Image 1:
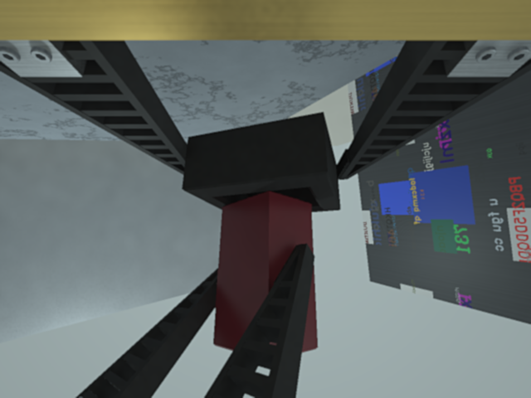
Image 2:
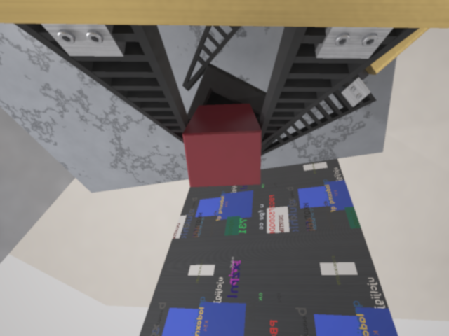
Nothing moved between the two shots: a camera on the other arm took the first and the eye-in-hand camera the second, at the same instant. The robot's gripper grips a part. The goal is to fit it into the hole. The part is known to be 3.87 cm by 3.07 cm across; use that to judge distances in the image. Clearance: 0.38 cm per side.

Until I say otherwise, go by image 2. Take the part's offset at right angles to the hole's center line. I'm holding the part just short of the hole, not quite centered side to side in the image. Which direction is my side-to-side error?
Leftward.
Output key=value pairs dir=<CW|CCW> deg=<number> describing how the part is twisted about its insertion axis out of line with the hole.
dir=CCW deg=28
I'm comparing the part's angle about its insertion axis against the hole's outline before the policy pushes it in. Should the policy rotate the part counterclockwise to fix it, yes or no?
No.
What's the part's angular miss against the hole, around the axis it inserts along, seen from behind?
28 degrees counterclockwise
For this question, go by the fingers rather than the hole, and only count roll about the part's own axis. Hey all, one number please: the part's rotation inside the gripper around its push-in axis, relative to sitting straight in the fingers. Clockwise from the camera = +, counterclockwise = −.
-3°
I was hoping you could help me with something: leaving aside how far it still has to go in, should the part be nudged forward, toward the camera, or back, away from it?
back
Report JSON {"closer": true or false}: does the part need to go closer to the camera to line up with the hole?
{"closer": false}
